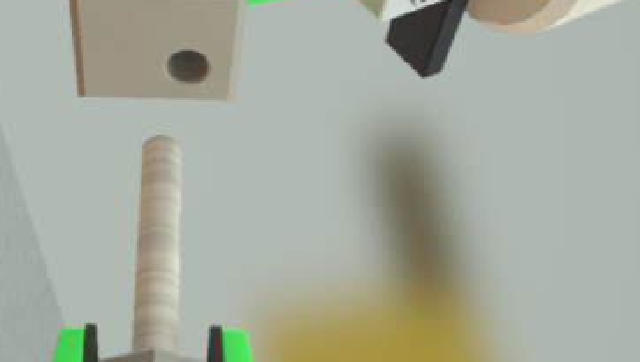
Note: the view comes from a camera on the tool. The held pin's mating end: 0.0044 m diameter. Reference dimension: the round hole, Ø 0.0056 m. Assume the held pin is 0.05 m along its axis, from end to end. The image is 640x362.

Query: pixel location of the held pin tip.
(161, 146)
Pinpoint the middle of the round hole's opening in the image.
(186, 68)
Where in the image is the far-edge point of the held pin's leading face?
(161, 158)
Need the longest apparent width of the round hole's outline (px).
42 px
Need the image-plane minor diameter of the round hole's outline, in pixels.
31 px
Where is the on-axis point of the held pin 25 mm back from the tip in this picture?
(155, 340)
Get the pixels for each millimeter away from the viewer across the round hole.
5.6
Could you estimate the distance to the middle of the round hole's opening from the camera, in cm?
10.2 cm
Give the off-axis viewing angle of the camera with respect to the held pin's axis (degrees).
48.2°
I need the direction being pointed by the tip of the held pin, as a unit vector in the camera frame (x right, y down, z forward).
[0.02, -0.77, 0.64]
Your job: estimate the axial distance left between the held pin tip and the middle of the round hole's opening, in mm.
15.9 mm
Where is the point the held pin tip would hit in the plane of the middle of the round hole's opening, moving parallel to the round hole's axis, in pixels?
(164, 56)
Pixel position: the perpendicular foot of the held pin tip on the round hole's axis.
(186, 158)
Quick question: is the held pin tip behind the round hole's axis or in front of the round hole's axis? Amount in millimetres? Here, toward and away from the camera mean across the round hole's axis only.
in front, 2.0 mm
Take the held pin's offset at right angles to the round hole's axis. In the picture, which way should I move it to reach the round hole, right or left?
right
